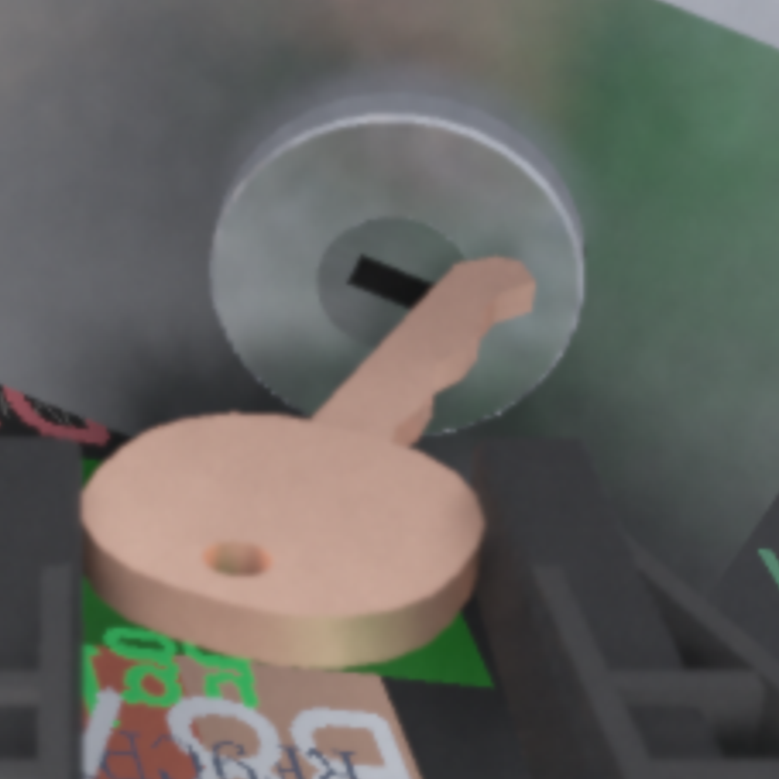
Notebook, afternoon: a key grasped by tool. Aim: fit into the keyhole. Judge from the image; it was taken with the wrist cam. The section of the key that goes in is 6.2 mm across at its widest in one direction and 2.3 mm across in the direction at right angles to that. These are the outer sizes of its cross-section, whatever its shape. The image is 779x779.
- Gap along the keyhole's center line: 7 mm
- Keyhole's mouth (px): [393, 284]
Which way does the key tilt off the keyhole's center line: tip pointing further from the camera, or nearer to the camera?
Further
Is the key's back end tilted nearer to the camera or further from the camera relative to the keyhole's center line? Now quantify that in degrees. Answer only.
Nearer, 7.1 degrees
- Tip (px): [506, 273]
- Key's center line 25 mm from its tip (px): [392, 403]
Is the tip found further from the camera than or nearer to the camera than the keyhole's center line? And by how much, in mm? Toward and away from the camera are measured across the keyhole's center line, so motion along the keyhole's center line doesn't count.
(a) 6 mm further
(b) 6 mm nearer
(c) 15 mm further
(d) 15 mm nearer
b
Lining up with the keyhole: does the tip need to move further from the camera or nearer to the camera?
Further
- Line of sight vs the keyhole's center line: 30.2 degrees
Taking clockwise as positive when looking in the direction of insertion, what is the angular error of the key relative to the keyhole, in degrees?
-19.1°
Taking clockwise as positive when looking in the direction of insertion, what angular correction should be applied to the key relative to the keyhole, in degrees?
19.1°
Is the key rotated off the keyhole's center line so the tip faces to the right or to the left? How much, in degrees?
Right, 16.4 degrees
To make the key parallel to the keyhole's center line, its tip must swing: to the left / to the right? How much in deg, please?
Left, 16.4 degrees
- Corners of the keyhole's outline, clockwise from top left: [361, 253], [441, 286], [425, 315], [346, 283]
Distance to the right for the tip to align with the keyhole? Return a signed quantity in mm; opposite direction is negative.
-8
